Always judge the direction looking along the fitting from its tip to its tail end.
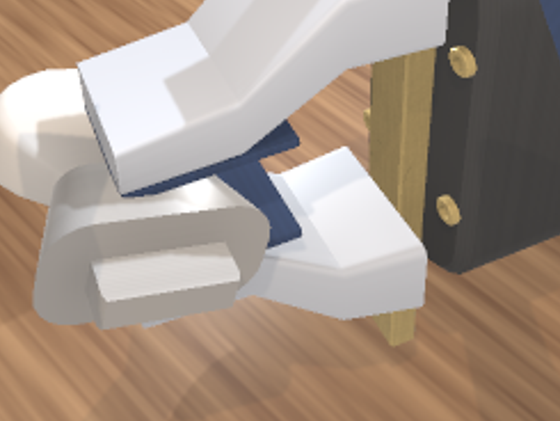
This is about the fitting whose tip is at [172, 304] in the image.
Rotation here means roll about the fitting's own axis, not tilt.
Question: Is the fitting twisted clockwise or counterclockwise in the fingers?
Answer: Clockwise
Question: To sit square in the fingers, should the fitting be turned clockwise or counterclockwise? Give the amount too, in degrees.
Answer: 16° counterclockwise
